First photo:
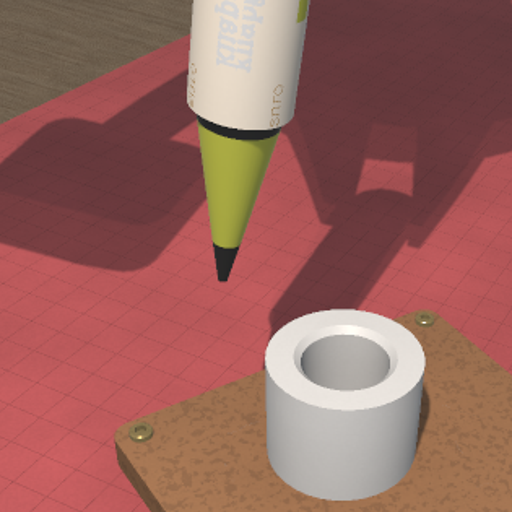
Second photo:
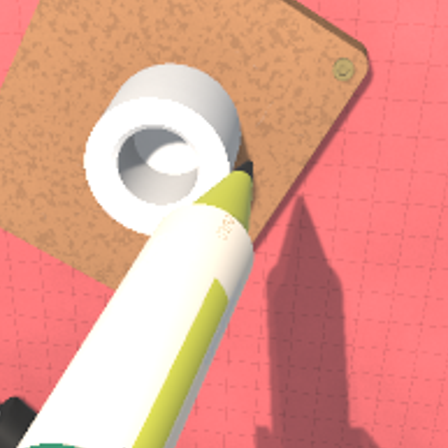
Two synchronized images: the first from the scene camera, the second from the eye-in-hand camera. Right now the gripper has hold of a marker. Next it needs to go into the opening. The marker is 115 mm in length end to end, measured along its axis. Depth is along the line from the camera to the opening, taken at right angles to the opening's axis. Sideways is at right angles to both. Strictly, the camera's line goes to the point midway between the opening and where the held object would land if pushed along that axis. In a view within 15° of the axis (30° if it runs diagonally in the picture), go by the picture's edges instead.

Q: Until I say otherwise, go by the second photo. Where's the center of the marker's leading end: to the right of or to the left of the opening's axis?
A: right
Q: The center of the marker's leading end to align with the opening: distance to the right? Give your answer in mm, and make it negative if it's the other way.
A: -19
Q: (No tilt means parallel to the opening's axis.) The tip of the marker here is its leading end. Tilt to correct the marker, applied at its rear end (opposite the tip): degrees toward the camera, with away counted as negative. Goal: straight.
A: 5°
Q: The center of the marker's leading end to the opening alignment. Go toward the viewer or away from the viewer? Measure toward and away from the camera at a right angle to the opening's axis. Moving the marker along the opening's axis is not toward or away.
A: away
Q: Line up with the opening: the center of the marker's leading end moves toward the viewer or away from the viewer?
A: away
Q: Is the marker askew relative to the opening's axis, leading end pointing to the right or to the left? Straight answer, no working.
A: right
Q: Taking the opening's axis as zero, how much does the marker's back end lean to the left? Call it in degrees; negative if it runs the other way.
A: +6
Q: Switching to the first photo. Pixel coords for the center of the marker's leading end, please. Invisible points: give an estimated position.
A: (222, 279)
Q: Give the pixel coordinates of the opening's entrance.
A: (346, 356)
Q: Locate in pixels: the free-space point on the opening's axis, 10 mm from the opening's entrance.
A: (347, 319)
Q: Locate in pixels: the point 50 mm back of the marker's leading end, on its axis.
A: (247, 41)
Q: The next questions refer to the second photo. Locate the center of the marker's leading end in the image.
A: (249, 164)
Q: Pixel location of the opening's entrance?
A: (156, 170)
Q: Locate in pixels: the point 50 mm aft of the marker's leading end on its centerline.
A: (185, 284)
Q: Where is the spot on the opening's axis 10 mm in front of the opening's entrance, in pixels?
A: (148, 187)
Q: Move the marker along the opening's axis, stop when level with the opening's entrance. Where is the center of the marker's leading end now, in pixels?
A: (257, 134)
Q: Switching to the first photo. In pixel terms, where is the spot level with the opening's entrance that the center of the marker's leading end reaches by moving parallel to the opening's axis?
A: (226, 349)
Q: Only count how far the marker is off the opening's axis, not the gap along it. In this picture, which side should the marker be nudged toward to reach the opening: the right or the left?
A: It should be nudged toward the right.
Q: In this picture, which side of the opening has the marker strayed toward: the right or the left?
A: It has strayed toward the left.
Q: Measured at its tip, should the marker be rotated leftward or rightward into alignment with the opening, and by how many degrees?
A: Rightward, 7°
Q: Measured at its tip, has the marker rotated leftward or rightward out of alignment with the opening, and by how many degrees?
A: Leftward, 7°
